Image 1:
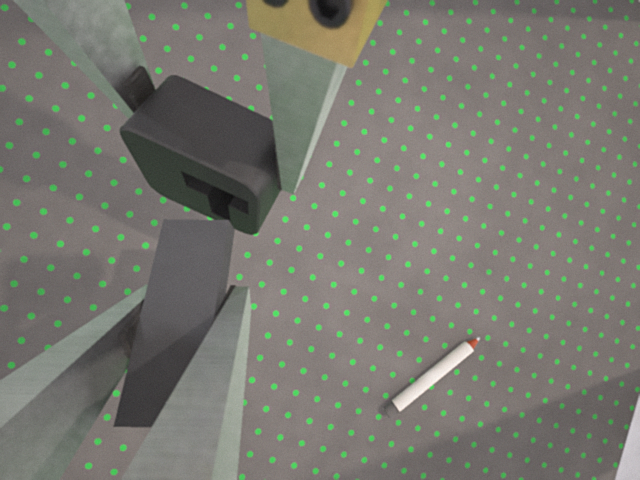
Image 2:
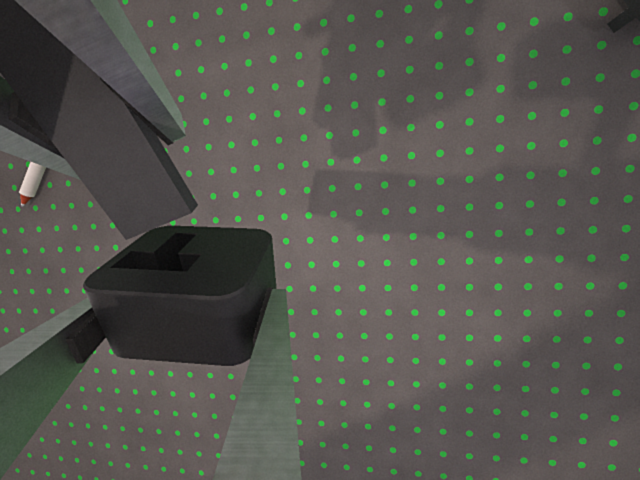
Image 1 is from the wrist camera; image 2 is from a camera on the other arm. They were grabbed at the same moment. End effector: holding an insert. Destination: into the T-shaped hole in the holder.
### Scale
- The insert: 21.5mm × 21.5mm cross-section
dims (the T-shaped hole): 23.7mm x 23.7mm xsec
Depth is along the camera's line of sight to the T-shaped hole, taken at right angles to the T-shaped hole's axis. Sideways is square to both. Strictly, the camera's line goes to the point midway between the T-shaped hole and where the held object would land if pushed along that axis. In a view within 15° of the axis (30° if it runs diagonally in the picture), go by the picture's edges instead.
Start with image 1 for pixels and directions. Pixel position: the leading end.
[207, 232]
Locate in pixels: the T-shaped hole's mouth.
[218, 203]
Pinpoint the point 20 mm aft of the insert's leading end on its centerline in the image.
[197, 287]
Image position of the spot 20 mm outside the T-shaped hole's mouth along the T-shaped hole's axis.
[187, 251]
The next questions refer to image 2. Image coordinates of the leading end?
[170, 214]
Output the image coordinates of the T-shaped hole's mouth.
[169, 249]
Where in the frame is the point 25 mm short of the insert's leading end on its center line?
[122, 140]
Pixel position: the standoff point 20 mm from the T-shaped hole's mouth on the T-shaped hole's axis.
[153, 190]
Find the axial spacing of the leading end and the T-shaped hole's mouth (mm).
10
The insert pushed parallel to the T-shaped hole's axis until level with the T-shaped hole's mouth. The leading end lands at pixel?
[177, 240]
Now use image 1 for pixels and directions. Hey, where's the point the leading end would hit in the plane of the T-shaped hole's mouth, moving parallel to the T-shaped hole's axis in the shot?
[220, 211]
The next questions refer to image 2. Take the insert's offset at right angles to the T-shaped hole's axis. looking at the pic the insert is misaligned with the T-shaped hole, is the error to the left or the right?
to the right
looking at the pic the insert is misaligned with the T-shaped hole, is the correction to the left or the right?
to the left
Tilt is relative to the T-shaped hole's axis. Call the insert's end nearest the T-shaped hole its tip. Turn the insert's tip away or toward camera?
away
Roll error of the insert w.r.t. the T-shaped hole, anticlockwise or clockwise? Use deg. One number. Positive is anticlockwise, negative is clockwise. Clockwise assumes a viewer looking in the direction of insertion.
12
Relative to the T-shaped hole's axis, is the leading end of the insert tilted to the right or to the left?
Right
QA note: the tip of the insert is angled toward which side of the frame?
Right
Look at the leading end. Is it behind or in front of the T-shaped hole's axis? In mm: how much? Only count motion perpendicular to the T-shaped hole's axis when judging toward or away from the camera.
5 mm behind
